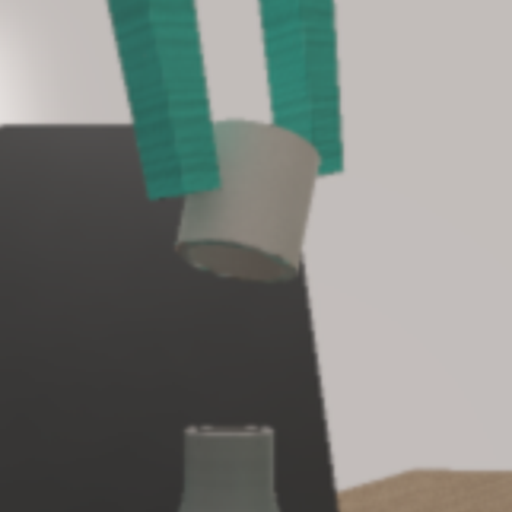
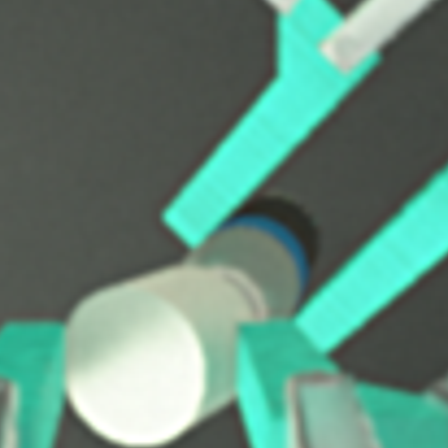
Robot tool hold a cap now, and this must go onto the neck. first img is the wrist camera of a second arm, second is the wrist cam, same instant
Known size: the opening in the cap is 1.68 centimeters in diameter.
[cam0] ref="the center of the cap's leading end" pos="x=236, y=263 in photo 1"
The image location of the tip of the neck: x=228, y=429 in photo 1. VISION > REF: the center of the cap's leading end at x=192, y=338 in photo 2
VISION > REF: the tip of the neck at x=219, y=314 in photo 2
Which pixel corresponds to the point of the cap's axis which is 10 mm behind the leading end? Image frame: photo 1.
x=247, y=204
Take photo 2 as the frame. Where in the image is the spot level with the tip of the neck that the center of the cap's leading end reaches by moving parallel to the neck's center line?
x=220, y=301
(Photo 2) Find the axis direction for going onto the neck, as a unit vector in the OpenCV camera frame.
[0.19, -0.23, 0.95]
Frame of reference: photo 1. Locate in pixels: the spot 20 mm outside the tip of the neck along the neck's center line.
x=228, y=314
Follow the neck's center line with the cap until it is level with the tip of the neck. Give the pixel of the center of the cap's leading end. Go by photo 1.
x=236, y=430
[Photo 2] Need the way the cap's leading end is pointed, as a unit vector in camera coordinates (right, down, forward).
[0.45, -0.21, 0.87]
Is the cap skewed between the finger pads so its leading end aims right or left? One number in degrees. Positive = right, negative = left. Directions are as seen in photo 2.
27
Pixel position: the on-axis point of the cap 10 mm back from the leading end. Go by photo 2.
x=161, y=352
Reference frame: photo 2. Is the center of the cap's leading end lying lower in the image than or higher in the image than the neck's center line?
higher
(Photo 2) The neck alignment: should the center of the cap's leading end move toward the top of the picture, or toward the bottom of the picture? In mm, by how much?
down, 2.1 mm
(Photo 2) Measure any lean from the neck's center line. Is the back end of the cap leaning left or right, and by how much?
Left, 16°
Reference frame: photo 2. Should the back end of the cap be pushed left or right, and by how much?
Right, 16°
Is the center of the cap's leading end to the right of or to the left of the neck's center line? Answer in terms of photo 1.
right
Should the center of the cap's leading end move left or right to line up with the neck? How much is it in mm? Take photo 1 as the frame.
left, 1.3 mm
